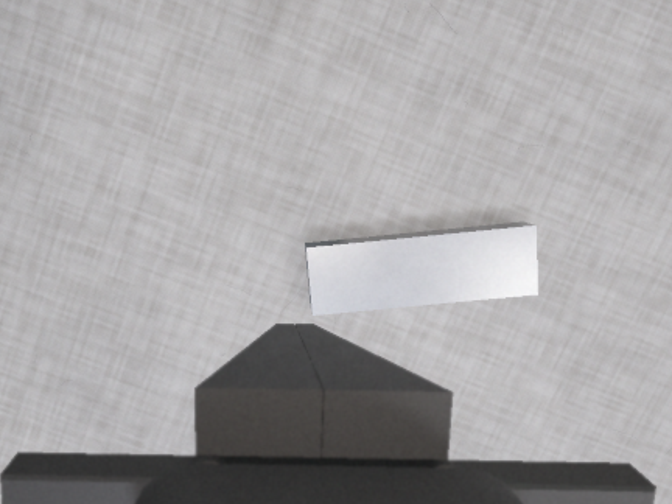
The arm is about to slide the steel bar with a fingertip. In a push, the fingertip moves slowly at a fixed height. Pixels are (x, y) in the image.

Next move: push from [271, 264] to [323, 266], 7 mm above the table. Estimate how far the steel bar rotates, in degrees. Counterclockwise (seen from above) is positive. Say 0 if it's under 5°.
0
